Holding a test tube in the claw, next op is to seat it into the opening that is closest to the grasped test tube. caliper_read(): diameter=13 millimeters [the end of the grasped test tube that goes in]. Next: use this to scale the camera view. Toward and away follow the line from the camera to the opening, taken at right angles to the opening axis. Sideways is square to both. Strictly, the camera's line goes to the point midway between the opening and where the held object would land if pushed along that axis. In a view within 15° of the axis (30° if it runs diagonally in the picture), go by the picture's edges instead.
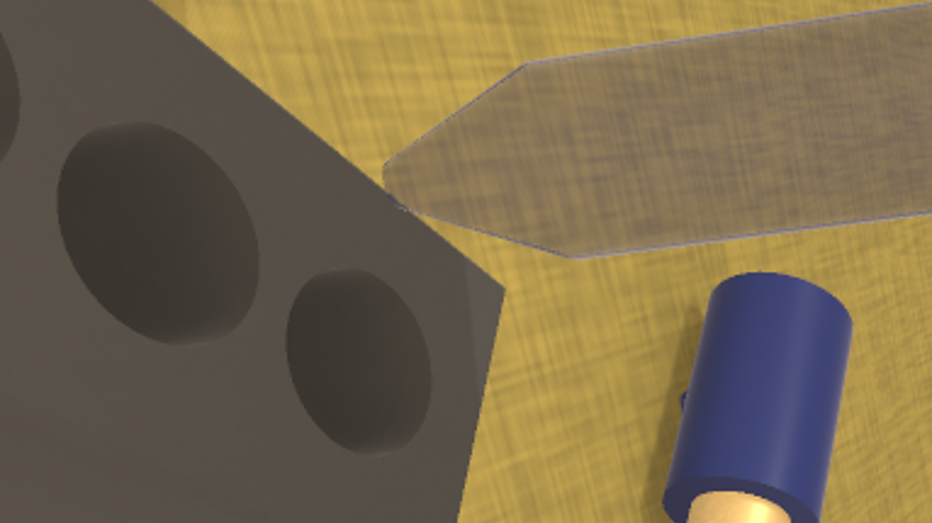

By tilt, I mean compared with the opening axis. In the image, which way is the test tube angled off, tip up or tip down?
Tip up
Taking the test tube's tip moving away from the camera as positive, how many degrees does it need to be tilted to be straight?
9.9°
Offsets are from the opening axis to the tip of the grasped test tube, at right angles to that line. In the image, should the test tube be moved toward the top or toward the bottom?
Bottom
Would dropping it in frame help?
Yes
